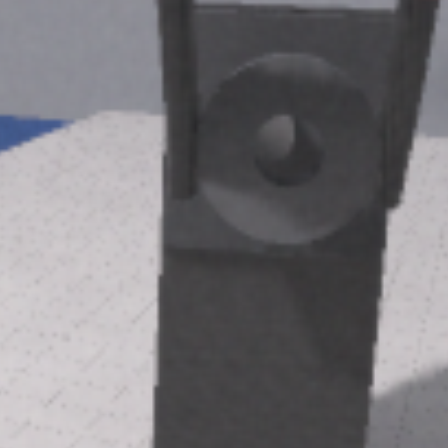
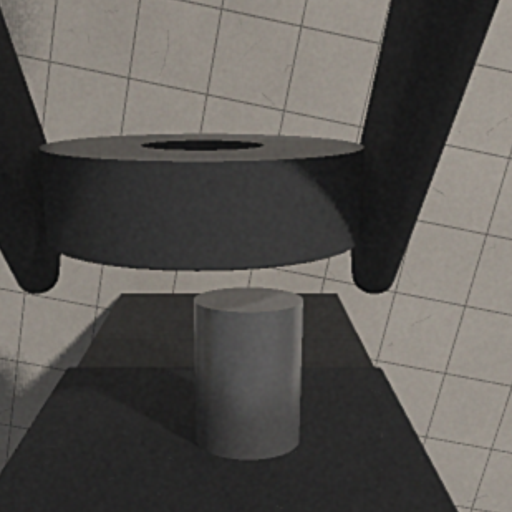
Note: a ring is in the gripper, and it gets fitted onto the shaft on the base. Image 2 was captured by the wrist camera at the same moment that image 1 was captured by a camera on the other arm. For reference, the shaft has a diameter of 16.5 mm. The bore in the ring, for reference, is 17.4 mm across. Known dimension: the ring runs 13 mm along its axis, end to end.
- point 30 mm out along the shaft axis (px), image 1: x=260, y=157
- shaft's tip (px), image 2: x=248, y=299
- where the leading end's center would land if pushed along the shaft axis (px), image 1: x=287, y=136
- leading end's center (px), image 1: x=288, y=143
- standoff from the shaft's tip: 9 mm
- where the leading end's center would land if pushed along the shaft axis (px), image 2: x=204, y=298

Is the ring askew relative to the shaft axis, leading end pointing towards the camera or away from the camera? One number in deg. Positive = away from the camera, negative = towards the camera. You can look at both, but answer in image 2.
+2
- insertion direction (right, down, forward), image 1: [0.16, -0.11, 0.98]
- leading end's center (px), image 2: x=203, y=237

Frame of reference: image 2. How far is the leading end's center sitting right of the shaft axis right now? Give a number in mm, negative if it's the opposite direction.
-7
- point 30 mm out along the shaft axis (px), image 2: x=249, y=85
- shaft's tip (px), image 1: x=262, y=134
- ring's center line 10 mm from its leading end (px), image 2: x=202, y=166

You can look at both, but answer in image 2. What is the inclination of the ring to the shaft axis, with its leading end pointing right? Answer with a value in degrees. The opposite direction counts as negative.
0

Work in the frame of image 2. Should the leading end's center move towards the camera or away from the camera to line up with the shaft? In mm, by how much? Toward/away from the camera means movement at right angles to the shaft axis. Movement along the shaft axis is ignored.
0 mm
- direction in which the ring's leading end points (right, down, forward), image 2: [0.00, 0.93, 0.38]
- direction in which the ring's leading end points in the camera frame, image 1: [0.16, -0.08, 0.98]
